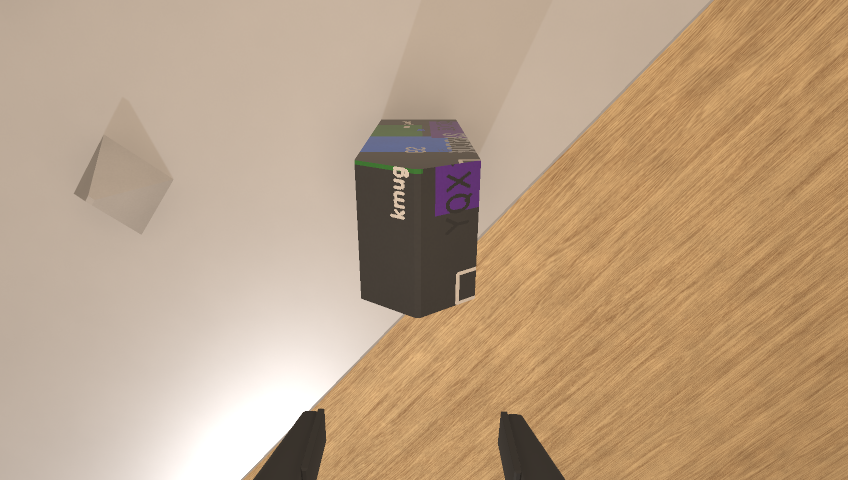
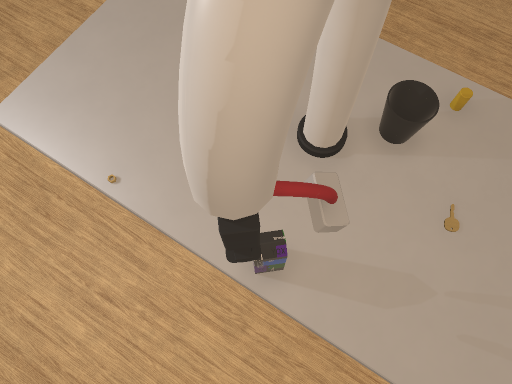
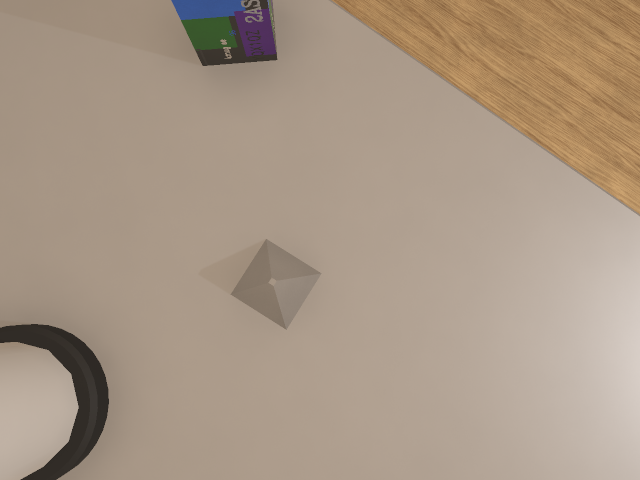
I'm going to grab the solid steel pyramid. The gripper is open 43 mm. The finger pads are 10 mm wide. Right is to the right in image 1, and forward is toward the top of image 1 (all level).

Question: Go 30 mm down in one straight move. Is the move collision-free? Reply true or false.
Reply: true
